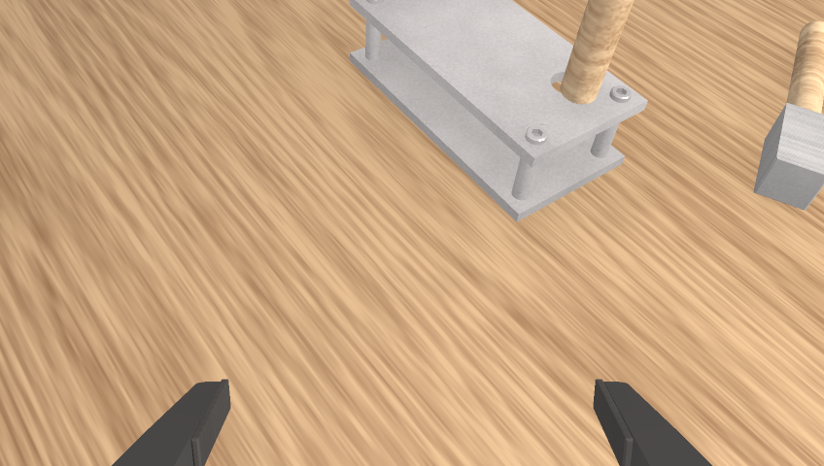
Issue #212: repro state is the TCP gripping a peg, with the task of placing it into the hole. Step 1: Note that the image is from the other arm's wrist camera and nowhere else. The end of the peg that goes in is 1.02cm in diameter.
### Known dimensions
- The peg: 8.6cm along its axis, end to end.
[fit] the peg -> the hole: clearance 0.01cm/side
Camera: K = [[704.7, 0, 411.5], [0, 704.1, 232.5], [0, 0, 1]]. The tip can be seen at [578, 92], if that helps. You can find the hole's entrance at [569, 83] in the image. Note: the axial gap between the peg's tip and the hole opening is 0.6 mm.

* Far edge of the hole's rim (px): [572, 72]
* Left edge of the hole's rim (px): [550, 78]
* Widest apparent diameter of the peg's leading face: 33 px
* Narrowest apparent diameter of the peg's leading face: 22 px
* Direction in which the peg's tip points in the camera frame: [-0.06, 0.56, 0.82]
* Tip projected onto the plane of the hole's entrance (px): [577, 94]
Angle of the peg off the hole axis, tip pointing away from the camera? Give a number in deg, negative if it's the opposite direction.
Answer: 5
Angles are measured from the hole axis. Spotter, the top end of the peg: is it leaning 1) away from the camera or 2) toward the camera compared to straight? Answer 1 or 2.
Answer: 2
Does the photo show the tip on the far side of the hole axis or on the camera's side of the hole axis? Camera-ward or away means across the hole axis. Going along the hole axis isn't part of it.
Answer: Camera's side
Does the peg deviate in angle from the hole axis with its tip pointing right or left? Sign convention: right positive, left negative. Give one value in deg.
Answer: -2
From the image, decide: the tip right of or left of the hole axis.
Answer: Right
